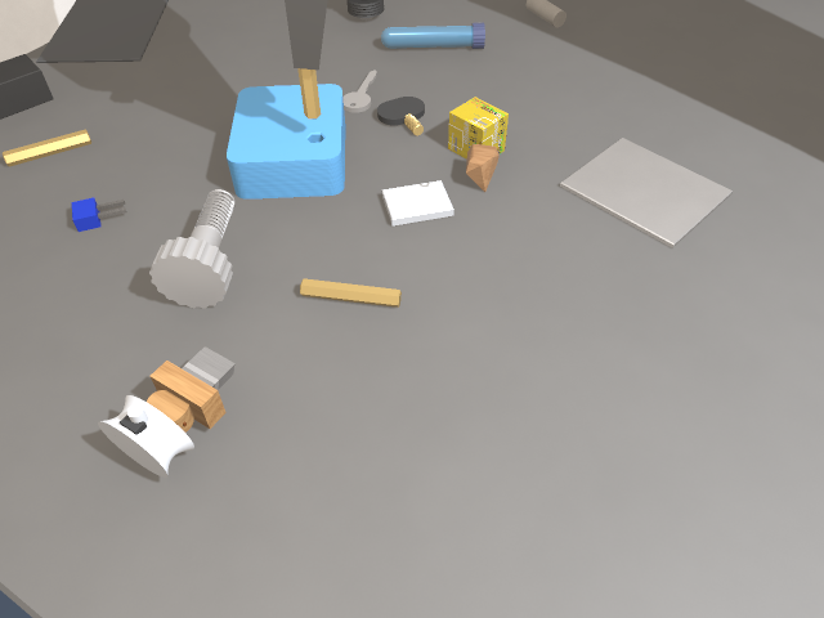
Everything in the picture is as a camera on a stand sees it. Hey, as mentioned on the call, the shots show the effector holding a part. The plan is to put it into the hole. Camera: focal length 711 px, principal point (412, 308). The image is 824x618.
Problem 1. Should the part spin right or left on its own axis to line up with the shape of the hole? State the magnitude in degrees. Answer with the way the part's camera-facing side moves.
Unclear from this view: somewhere between 10.0 degrees left and 23.0 degrees right. A closer look or another angle would help.
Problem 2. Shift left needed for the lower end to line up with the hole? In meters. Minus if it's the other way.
0.0000
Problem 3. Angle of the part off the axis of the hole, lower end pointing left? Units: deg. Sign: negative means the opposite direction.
0.0
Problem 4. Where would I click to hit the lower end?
(312, 115)
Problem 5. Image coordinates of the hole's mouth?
(315, 137)
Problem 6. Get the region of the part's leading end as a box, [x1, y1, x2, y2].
[306, 111, 319, 119]
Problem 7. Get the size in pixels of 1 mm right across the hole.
1.7
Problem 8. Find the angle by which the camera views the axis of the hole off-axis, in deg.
55.7
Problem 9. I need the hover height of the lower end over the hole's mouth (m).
0.0152
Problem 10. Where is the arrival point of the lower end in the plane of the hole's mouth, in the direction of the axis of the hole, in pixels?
(315, 137)
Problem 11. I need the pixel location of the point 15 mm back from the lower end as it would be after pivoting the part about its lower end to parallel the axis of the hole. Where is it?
(309, 92)
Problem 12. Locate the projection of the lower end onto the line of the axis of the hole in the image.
(312, 115)
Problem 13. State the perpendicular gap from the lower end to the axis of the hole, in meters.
0.0001
